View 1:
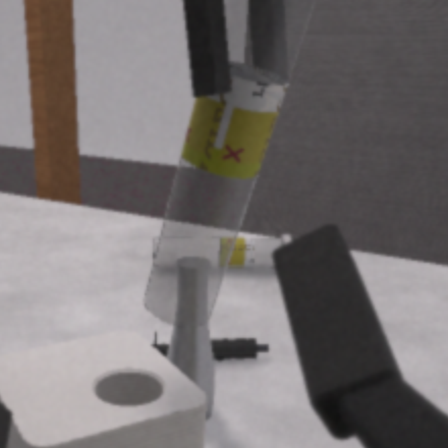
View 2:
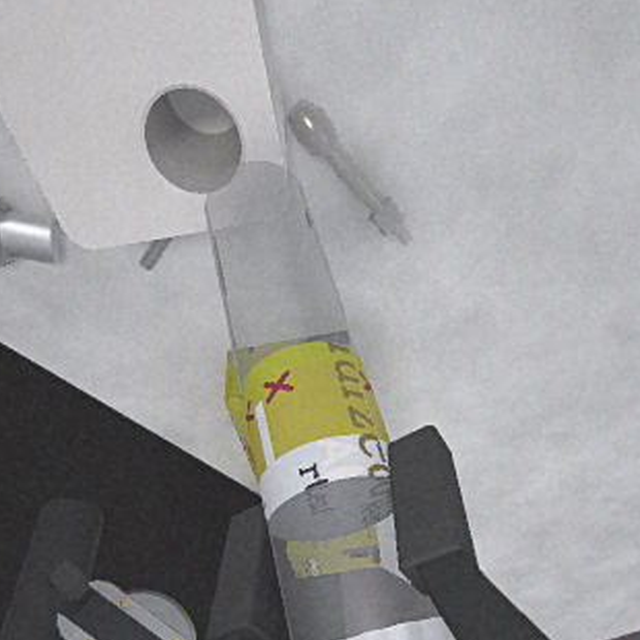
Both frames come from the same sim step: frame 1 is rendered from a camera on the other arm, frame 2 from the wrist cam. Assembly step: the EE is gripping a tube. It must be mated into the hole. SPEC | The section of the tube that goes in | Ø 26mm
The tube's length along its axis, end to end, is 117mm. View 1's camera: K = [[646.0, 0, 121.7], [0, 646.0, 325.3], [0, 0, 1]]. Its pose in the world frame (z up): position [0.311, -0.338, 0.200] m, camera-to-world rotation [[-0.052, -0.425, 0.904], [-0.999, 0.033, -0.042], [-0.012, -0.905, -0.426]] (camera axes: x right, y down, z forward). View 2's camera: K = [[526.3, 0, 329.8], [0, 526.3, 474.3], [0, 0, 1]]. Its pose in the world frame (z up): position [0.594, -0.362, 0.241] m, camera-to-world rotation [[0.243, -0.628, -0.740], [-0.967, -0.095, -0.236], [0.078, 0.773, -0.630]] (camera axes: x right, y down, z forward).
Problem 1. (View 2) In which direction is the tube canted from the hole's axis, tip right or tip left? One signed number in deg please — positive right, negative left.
-12
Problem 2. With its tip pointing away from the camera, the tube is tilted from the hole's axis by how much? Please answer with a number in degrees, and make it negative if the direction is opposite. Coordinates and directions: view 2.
-8
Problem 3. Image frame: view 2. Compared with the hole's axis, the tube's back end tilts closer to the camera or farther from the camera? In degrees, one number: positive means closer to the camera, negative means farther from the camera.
-8
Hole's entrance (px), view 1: [128, 386]
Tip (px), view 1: [176, 309]
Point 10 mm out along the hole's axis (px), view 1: [128, 363]
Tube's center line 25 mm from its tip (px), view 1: [193, 250]
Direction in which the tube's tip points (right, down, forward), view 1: [-0.20, 0.82, 0.54]
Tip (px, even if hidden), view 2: [255, 208]
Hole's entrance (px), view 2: [193, 146]
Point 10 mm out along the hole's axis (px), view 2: [190, 160]
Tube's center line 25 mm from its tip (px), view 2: [274, 276]
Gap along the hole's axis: 32.2 mm
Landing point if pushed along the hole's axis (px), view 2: [257, 159]
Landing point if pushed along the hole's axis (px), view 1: [174, 383]
